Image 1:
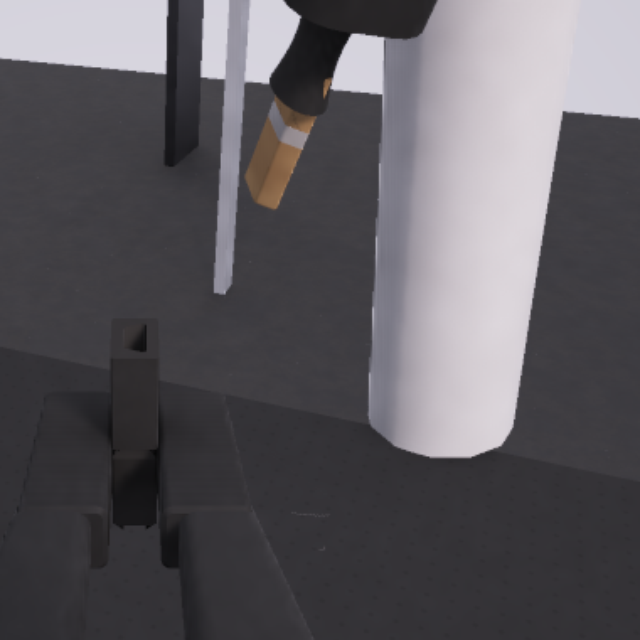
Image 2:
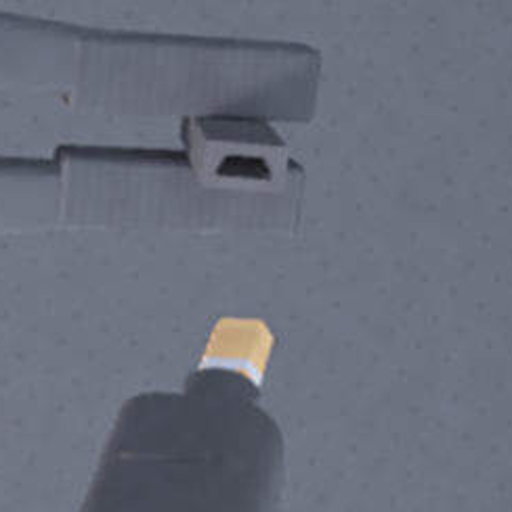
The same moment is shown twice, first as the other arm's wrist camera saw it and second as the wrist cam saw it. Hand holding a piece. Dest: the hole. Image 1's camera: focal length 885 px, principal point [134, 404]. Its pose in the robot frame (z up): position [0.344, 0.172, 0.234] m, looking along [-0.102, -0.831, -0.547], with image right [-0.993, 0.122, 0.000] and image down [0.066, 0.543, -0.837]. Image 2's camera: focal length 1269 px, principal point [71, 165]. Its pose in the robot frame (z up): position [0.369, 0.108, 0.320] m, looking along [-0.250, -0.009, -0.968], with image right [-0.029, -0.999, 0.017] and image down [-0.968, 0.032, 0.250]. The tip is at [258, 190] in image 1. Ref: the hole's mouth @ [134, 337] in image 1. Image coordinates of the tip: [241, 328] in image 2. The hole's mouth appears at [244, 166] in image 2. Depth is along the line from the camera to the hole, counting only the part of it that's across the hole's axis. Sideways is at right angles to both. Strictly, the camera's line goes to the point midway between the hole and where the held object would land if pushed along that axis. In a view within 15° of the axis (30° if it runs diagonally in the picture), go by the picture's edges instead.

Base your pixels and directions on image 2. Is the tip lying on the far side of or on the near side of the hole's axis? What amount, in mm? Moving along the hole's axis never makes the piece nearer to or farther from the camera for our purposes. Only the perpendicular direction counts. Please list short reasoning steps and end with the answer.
Image 2: tip at [241, 328], hole at [244, 166]
Image 1: tip at [258, 190], hole at [134, 337]
Let g be the gap along the axis, d the offset away from image 2's camera, and s the offset to the right in image 2
s ≈ -7.5 mm
In image 2 it looks 13.4 mm out along the axis: 0.29 g + 0.95 d + 0.09 s = 13.4
In image 1 it looks 14.2 mm out along the axis: 0.88 g + 0.25 d + 0.41 s = 14.2
Solving: g = 16.9 mm, d = 9.7 mm
Answer: far side, 9.7 mm
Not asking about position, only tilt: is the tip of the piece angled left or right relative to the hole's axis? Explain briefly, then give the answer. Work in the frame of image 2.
Tip at [241, 328]
20 mm back along its center line: [199, 454]
If it were straight, that would be at [277, 419]
The difference has a component of 87.0 px left
At about 12.03 px/mm, that's 87.0 / 12.03 = 7.2 mm
Its back end leans asin(7.2 / 20) = 21° that way, so its tip points right
Answer: right
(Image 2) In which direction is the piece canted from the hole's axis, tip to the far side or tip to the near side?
near side
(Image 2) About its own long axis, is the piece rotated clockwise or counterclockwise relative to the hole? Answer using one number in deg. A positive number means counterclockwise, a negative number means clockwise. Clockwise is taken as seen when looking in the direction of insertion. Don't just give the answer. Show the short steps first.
Across its tip, its midline runs from [212, 326] to [271, 329]
Matched to the hole, that would run from [212, 321] to [271, 334]
So it's rolled about 11° counterclockwise
Answer: 11
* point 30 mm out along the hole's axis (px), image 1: [134, 44]
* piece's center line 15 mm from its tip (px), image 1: [316, 47]
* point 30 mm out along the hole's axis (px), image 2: [298, 255]
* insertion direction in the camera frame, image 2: [-0.02, -0.25, 0.97]
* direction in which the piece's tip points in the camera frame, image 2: [0.29, -0.42, 0.86]
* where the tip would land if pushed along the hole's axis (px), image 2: [219, 270]
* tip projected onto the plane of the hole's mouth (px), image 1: [246, 343]
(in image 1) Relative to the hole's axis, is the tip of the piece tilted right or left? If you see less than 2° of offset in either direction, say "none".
left
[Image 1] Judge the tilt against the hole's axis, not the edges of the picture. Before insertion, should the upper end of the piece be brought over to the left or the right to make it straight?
left
